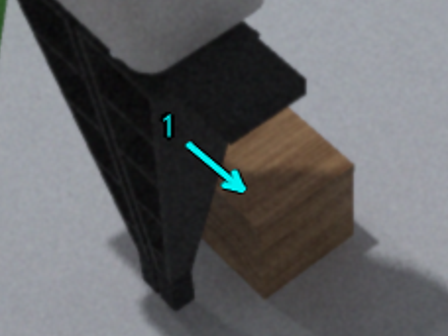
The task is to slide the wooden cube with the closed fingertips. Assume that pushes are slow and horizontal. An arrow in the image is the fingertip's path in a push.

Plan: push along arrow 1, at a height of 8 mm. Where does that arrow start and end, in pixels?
From [189, 145] to [241, 188]

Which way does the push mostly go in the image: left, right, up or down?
right

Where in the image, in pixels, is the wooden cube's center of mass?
[269, 197]

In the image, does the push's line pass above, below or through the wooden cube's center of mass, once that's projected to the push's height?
Through it

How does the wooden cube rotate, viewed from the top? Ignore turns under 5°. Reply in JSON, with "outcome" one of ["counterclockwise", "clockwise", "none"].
{"outcome": "none"}
